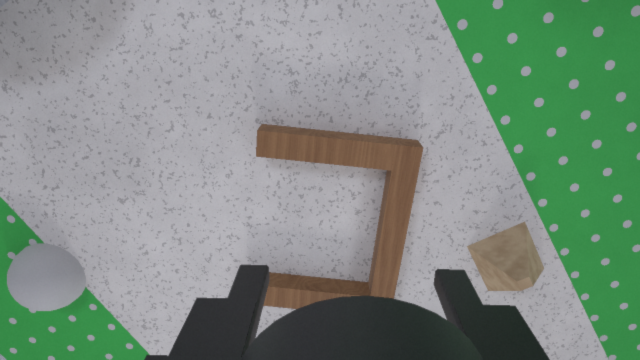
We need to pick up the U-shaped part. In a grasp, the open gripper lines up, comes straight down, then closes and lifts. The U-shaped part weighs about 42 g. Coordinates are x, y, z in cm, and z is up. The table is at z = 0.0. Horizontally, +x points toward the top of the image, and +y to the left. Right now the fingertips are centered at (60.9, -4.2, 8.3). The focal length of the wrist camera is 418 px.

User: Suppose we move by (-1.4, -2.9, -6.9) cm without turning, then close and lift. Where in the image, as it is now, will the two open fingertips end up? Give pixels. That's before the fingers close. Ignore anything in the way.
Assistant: (334, 229) and (453, 231)

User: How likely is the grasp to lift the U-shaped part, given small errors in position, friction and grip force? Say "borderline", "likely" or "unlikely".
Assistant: borderline
